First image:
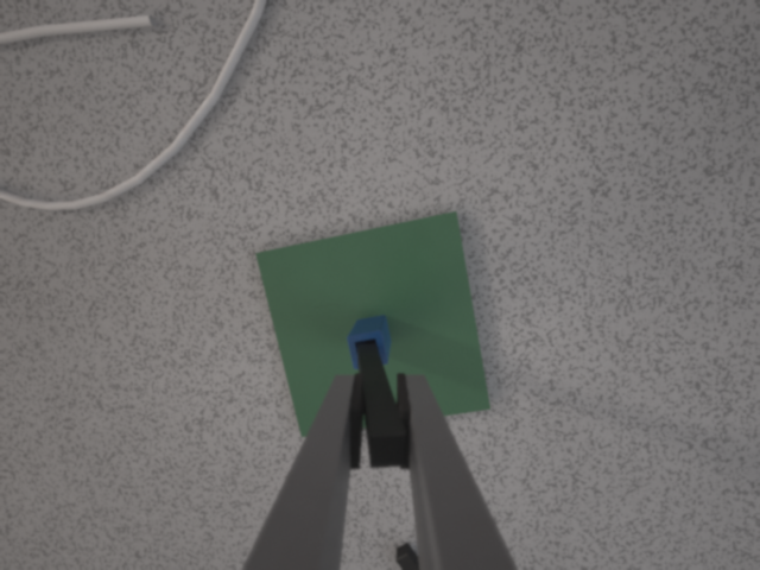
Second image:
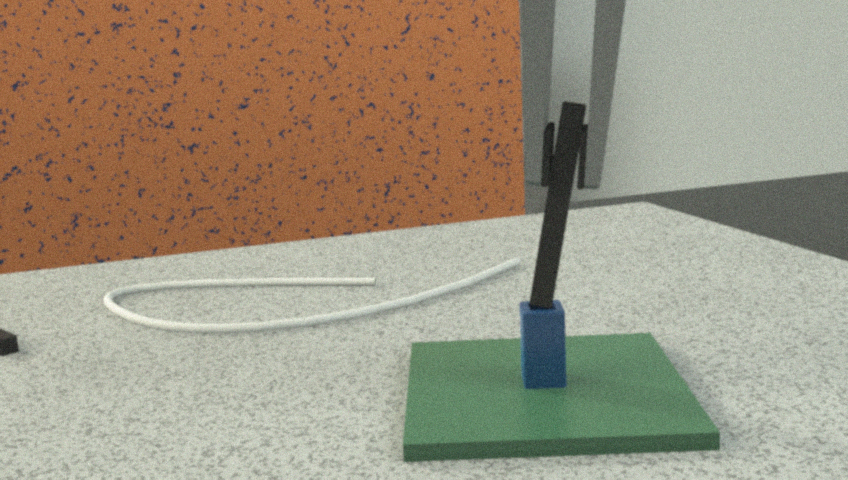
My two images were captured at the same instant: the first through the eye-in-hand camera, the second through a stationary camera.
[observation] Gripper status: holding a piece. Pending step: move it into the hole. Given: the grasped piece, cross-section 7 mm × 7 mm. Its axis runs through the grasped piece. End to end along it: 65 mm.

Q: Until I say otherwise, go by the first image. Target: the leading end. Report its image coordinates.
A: (366, 353)

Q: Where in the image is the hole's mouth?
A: (367, 350)

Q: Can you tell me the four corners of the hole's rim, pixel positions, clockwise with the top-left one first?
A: (354, 342), (375, 338), (380, 358), (359, 362)

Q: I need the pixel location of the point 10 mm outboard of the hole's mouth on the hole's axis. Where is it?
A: (364, 359)

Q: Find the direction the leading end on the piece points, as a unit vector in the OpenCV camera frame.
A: [-0.10, -0.11, 0.99]

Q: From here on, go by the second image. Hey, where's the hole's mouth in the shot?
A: (541, 306)

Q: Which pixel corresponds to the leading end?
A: (540, 304)

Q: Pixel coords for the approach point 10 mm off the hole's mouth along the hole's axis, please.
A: (541, 275)

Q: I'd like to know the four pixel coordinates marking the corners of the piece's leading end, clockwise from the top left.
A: (531, 299), (552, 303), (550, 309), (528, 304)

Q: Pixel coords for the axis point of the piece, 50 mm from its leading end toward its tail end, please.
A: (566, 149)

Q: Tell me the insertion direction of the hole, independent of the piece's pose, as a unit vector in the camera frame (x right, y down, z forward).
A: [0.05, 0.98, 0.21]

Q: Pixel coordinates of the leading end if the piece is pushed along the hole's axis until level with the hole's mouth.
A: (541, 306)

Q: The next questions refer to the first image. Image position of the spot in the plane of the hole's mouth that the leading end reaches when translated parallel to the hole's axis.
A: (366, 352)

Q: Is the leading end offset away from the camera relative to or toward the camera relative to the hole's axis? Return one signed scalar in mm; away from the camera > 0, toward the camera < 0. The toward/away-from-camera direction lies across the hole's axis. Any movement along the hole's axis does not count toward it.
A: 0.8

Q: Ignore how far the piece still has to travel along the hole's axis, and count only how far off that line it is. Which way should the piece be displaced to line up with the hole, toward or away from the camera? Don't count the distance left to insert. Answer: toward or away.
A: toward

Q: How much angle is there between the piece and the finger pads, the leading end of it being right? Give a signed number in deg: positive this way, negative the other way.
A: -6

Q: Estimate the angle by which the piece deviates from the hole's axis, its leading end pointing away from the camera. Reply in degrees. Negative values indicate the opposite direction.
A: 6

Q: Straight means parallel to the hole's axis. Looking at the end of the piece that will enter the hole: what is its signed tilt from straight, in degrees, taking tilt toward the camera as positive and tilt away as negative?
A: -6°

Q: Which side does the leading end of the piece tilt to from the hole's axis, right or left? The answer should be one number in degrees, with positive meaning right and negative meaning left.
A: -9

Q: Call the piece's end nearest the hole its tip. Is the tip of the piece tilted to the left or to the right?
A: The tip is tilted to the left.
